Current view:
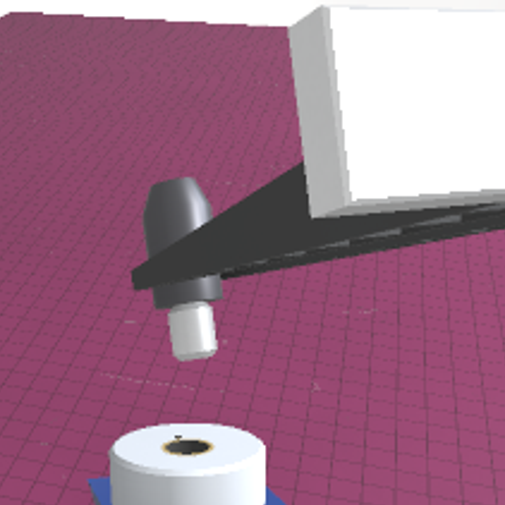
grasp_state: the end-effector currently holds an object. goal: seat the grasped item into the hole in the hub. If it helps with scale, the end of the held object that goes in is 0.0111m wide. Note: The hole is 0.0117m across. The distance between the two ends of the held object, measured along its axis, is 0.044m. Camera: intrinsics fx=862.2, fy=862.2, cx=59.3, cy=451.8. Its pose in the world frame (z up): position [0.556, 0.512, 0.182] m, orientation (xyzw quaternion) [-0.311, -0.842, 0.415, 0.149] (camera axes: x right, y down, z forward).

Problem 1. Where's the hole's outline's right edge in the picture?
[210, 446]

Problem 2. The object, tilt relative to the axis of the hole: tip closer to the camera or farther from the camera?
closer

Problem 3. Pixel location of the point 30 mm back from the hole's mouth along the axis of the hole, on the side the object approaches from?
[185, 333]

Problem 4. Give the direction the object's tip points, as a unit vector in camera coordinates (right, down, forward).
[0.15, 0.99, 0.09]

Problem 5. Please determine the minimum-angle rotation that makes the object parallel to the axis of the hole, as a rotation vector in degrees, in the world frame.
[-14, 5, -1]

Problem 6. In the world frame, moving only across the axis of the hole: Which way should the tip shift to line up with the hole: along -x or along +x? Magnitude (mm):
3.4 mm +x

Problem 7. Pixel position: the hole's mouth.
[187, 447]

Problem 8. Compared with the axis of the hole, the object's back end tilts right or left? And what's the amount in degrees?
6.9 degrees left

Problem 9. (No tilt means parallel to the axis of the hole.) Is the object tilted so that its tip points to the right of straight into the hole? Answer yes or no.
yes

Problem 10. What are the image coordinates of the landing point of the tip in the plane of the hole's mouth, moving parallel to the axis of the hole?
[197, 444]

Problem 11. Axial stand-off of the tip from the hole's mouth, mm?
22.9 mm

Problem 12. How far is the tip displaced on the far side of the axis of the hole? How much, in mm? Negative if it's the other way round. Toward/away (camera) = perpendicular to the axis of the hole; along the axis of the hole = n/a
2.4

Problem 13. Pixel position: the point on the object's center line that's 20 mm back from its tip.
[185, 280]

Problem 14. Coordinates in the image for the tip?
[196, 358]

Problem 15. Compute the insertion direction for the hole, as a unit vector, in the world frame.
[0.17, 0.28, -0.94]

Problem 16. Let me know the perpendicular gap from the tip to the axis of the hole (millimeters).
3.5
